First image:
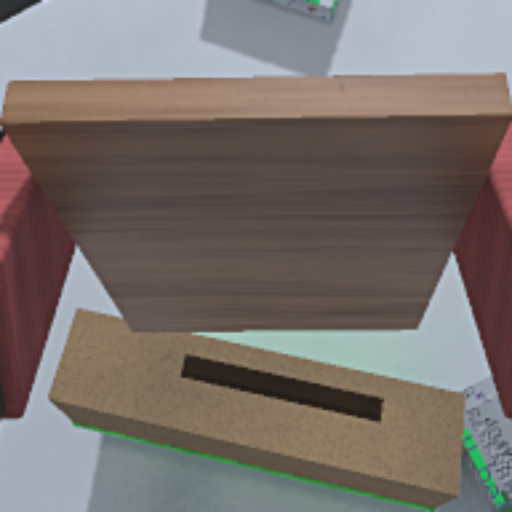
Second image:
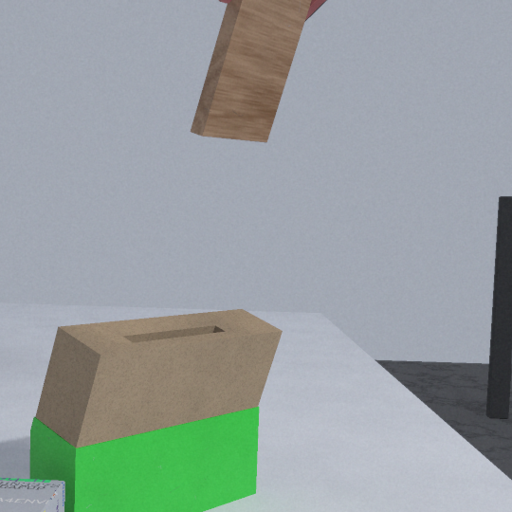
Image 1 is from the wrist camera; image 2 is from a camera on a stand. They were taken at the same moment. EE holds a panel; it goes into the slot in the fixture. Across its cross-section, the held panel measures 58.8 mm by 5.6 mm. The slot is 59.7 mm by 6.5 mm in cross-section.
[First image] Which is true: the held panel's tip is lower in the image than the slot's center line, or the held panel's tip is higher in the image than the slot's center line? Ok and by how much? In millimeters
Lower, 3 mm

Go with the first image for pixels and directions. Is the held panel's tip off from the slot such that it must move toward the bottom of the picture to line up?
No

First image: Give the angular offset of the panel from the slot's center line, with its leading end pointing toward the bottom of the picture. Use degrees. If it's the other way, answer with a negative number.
0

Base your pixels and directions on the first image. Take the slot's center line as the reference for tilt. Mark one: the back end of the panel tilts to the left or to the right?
left

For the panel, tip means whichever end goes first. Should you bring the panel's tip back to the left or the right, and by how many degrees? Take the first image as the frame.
The left, 2°

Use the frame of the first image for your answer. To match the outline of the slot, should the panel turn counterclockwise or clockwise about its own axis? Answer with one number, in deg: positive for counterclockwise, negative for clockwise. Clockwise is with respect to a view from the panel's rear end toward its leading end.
-12

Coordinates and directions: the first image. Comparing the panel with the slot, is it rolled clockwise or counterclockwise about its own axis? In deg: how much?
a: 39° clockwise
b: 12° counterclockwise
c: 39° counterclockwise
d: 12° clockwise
b

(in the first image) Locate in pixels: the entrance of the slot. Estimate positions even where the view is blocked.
(281, 387)

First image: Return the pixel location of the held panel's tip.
(274, 317)

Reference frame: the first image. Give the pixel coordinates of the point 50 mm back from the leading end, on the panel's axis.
(266, 235)

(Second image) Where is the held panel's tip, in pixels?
(230, 137)

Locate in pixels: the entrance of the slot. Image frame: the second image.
(176, 333)

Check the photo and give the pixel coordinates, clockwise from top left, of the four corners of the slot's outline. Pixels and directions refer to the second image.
(122, 336), (215, 325), (225, 331), (133, 342)

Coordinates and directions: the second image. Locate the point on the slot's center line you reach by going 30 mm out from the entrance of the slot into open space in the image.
(195, 269)

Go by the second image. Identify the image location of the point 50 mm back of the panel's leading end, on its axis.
(267, 15)

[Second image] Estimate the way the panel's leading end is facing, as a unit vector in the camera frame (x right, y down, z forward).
[-0.28, 0.92, 0.26]

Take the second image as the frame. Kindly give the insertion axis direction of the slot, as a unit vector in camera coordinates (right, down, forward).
[-0.27, 0.92, 0.29]

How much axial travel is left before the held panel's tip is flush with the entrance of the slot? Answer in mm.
87 mm

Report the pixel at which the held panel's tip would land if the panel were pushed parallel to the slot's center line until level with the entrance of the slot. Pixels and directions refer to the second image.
(175, 330)

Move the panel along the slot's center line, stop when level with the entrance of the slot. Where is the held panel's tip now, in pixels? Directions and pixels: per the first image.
(271, 397)

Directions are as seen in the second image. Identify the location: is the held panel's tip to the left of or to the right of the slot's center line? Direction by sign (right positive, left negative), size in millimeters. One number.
-1

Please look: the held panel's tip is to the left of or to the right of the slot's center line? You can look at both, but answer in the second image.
Left
